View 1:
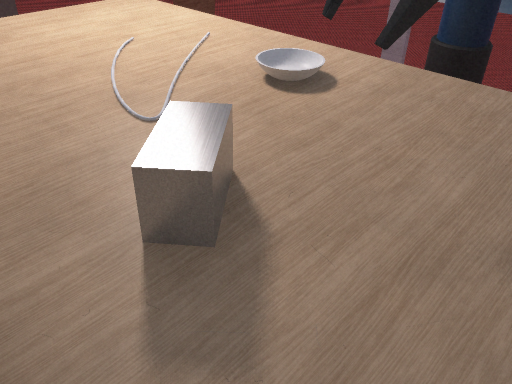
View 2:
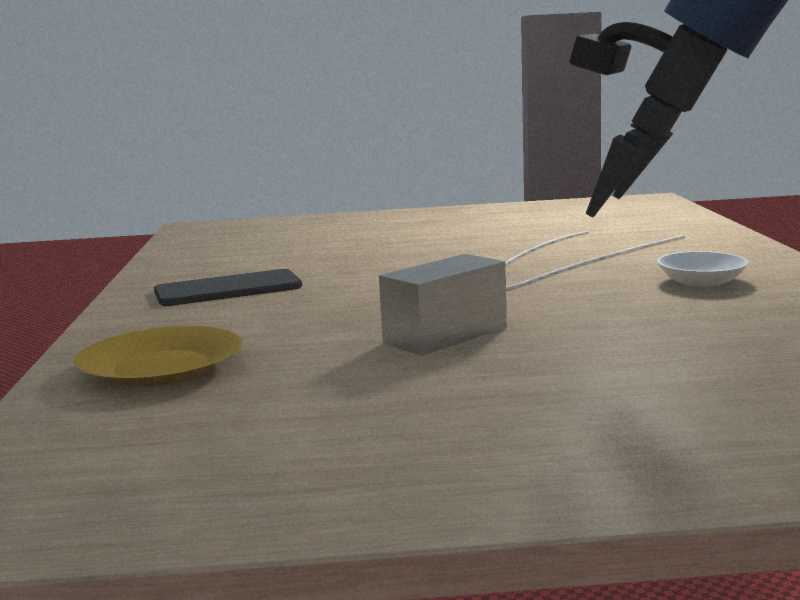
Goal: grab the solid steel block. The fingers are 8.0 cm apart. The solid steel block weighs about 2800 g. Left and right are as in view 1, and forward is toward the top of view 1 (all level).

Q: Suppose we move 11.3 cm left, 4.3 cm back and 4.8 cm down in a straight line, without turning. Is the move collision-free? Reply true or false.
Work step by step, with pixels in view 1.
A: Path of the gripper's tip: (350, 30) to (205, 106)
Height above the table: 12.0 cm to 7.2 cm
Nothing is in the way.
Answer: true
